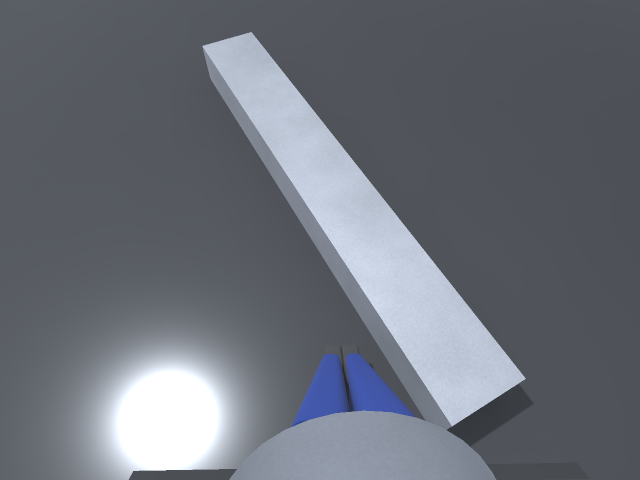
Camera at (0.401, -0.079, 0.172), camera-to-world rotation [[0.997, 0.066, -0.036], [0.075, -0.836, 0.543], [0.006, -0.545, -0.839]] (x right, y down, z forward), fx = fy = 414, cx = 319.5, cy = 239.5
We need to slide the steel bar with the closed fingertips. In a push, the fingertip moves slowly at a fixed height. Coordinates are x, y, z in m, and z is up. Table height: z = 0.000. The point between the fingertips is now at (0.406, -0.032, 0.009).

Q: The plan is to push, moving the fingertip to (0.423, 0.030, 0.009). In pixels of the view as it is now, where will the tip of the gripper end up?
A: (381, 238)

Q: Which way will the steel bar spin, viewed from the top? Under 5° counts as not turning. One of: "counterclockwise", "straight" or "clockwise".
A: counterclockwise
